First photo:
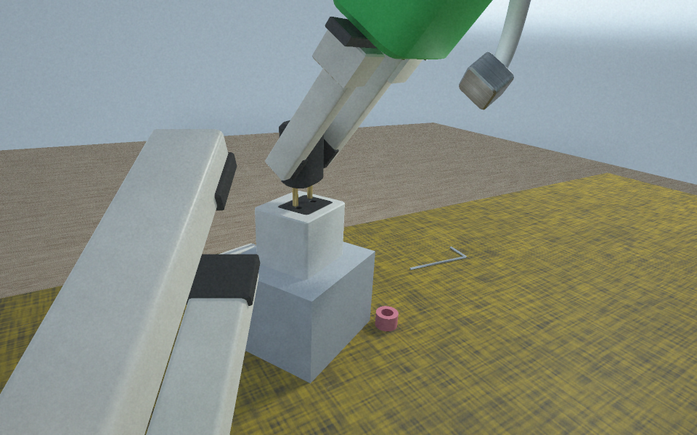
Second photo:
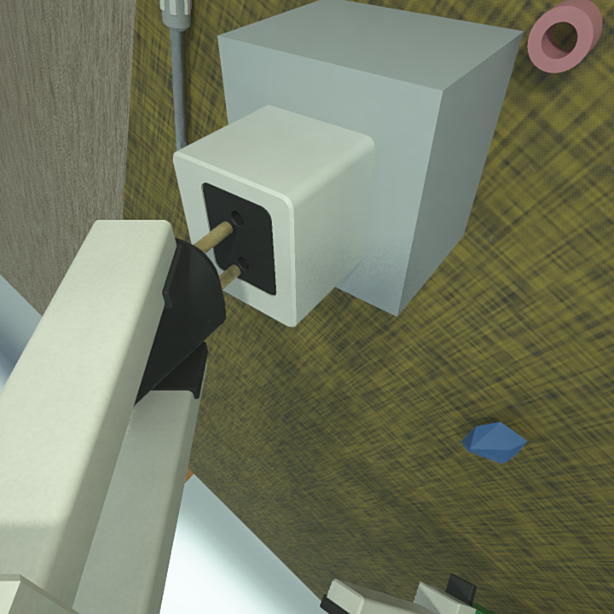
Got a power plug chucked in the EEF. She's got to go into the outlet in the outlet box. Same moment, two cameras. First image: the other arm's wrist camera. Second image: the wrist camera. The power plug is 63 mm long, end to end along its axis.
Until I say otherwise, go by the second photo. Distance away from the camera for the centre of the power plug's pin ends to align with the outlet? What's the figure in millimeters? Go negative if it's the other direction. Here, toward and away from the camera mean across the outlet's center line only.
-2.3
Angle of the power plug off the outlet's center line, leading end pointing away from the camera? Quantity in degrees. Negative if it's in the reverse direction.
-2
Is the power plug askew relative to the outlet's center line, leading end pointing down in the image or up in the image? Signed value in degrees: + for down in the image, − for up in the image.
-2
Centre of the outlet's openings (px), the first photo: (305, 204)
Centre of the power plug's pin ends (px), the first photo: (302, 201)
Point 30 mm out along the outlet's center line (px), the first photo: (306, 167)
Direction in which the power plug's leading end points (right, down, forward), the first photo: [-0.03, 0.91, 0.42]
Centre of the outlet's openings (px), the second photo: (240, 242)
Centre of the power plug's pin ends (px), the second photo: (233, 248)
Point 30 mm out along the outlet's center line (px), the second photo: (173, 291)
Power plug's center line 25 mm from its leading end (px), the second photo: (179, 292)
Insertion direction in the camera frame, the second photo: [0.59, -0.58, 0.57]
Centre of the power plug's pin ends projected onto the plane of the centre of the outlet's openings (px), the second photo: (237, 245)
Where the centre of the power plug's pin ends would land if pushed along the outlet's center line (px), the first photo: (302, 204)
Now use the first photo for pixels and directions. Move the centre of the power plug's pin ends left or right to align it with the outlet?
Right
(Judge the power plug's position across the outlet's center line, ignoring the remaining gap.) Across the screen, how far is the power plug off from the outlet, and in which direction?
2.2 mm to the left
